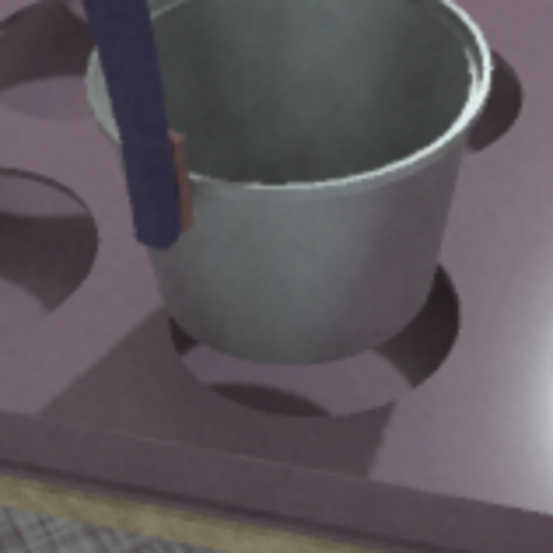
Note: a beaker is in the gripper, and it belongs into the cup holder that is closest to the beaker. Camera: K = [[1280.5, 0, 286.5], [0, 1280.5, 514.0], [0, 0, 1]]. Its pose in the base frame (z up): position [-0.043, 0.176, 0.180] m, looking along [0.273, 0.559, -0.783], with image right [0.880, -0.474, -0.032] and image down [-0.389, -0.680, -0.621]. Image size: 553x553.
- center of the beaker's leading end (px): [295, 268]
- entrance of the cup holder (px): [314, 310]
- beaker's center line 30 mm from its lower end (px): [289, 115]
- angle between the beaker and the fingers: 0.0°
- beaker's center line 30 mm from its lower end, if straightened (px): [290, 115]
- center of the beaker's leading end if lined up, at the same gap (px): [313, 261]
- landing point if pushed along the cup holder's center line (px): [297, 316]

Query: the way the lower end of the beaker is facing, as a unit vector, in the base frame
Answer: [0.00, 0.00, -1.00]

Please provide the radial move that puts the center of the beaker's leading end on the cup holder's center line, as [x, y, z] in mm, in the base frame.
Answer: [3.4, -0.1, 0.0]

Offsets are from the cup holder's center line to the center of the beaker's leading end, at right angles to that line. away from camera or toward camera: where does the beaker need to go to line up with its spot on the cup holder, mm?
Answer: away from camera, 1.6 mm

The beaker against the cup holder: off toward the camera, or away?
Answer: toward the camera

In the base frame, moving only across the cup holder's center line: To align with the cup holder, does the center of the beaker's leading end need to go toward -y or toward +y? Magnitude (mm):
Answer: -y, 0.1 mm

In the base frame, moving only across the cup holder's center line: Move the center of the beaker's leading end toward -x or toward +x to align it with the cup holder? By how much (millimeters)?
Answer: +x, 3.4 mm

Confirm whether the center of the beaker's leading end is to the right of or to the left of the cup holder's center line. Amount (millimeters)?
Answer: left, 3.1 mm

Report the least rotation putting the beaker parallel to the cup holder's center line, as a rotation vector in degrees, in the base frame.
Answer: [0, 0, 0]
